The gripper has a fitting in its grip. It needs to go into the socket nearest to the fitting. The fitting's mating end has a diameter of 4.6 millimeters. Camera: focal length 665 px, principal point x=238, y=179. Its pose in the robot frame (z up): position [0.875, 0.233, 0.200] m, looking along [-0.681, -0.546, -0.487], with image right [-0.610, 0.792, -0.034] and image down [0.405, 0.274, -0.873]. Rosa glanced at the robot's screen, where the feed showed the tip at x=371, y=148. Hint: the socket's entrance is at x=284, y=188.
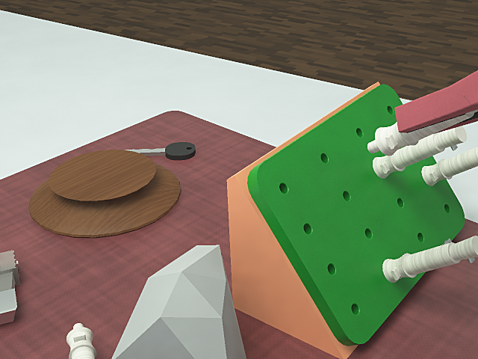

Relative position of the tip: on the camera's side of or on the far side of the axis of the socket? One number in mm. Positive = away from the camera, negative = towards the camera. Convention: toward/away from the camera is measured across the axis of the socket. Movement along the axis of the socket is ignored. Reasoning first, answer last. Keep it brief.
Tip at x=371, y=148, socket at x=284, y=188
Gap along the axis ≈ 48.8 mm
Pushed straight in, it lands at x=290, y=186
Its miss has a component of 6.7 px away from the camera
Scale that way ≈ 1.53 px/mm
Offset = 6.7 / 1.53 = 4.4 mm
Answer: 4.4
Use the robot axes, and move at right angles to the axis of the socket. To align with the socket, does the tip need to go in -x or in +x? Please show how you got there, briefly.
Move down in the image ≈ -0.4 mm, along [0.13, 0.61, -0.78]
Move away from the camera ≈ -4.4 mm, along [-0.99, 0.08, -0.11]
x: -0.4 × 0.13 + -4.4 × -0.99 = 4.3 mm
Answer: +x
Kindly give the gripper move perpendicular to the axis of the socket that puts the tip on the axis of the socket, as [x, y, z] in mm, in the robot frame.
[4.3, -0.6, 0.7]
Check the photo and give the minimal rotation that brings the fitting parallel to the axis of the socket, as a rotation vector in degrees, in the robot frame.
[0, 0, 1]
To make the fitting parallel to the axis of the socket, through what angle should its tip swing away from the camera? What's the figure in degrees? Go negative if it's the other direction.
-1
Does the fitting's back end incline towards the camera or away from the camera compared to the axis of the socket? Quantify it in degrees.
towards, 1 degree
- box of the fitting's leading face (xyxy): [367, 142, 375, 153]
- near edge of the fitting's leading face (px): x=367, y=149
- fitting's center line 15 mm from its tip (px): x=400, y=134
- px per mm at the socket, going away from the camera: 1.5
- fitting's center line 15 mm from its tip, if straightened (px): x=400, y=134
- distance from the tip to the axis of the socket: 4.4 mm
